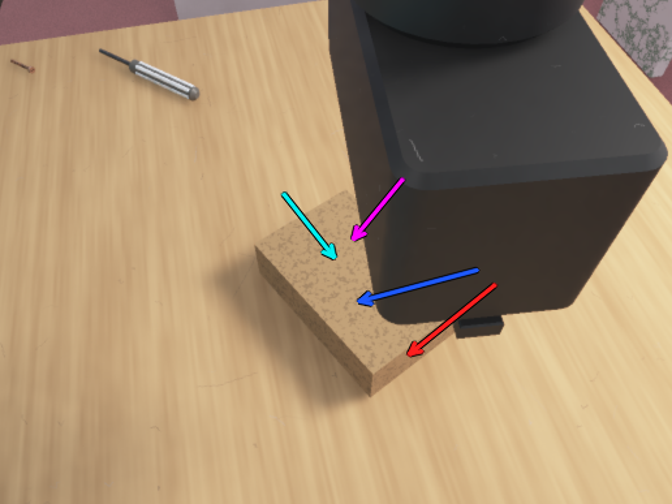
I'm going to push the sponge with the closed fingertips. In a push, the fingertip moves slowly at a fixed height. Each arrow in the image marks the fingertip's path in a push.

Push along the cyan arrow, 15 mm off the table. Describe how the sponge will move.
It slides along with almost no turn.

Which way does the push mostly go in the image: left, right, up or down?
down
